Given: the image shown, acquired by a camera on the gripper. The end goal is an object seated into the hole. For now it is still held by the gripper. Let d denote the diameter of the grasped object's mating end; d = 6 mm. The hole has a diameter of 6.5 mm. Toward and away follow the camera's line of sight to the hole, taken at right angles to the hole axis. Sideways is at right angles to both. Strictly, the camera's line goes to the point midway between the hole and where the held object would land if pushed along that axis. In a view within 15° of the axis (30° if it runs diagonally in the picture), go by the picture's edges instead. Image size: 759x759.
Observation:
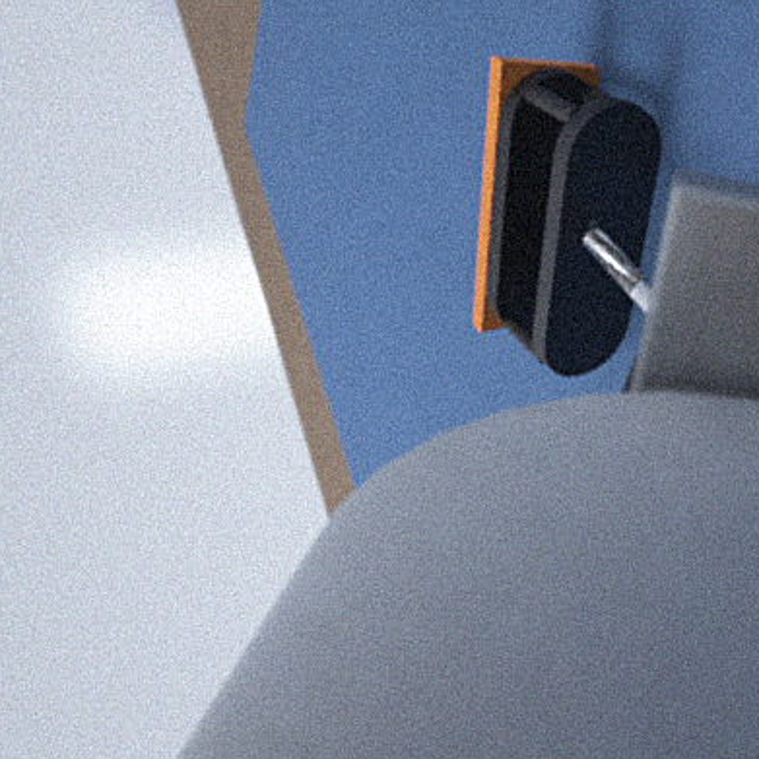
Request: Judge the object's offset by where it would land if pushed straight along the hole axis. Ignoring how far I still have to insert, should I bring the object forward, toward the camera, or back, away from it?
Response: I should bring it back.
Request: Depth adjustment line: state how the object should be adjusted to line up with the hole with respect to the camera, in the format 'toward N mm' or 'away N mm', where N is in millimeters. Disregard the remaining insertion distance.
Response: away 2.7 mm
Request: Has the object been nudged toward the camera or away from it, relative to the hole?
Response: Toward it
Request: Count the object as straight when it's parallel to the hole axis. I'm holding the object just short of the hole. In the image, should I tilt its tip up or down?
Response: Down
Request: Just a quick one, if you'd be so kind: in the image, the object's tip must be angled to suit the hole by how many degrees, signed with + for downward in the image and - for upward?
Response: +8°
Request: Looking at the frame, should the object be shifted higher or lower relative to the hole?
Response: Higher
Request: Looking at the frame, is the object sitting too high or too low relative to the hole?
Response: Too low
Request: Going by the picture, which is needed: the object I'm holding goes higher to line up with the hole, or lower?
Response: higher
